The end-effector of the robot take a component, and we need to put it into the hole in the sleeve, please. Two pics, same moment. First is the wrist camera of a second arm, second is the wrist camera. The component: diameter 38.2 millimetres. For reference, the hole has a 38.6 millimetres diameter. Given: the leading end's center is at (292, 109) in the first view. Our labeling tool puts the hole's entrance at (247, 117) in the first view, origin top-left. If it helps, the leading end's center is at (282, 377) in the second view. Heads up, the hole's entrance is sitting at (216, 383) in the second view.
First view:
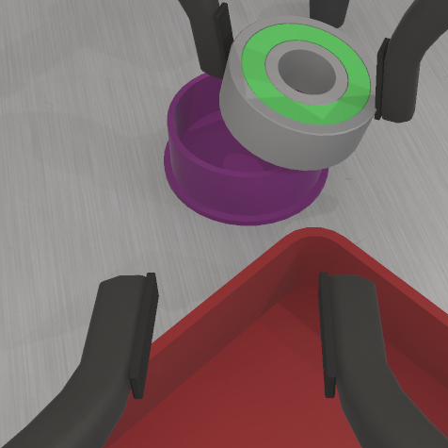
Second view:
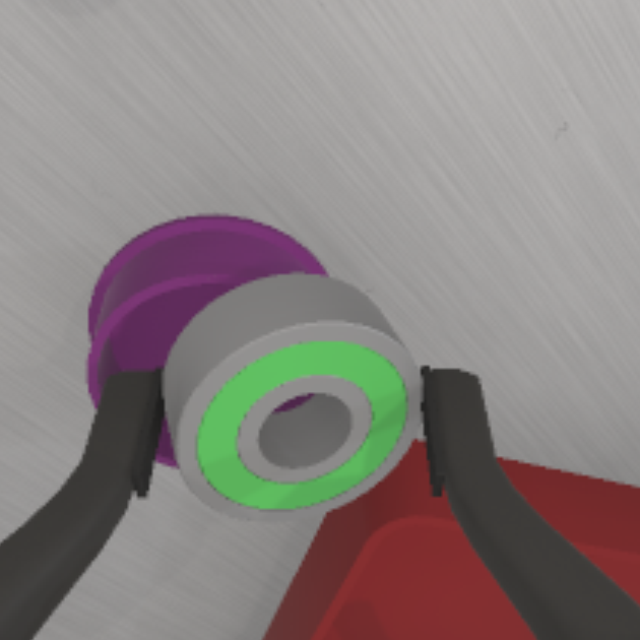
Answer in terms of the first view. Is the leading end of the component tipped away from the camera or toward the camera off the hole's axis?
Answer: away
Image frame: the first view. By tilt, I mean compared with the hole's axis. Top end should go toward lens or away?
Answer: away
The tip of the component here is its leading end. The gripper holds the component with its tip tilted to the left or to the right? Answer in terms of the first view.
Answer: The tip is tilted to the left.
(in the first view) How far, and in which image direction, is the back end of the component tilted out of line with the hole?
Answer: 11° to the right
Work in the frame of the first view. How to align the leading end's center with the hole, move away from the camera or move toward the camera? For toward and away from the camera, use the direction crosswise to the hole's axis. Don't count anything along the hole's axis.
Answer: away
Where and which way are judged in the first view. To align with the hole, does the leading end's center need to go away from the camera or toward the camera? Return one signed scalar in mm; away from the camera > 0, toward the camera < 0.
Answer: 1
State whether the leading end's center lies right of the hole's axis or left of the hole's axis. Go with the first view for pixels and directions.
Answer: right
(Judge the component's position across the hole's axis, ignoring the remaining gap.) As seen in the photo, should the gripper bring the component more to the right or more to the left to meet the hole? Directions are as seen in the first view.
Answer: It should bring it more to the left.
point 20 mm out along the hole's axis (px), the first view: (249, 54)
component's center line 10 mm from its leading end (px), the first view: (303, 82)
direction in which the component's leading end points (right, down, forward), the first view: [-0.24, 0.48, 0.84]
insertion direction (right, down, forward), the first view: [-0.05, 0.58, 0.82]
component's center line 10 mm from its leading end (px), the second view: (299, 416)
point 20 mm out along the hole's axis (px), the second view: (213, 467)
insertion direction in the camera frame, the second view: [-0.10, -0.60, 0.80]
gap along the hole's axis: 4 mm
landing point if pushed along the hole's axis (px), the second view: (281, 362)
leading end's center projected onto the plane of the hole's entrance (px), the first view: (291, 122)
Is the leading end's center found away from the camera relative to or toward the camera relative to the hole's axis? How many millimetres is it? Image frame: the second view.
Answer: 4 mm toward
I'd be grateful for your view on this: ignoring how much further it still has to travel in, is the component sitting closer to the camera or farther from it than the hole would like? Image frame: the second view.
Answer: closer
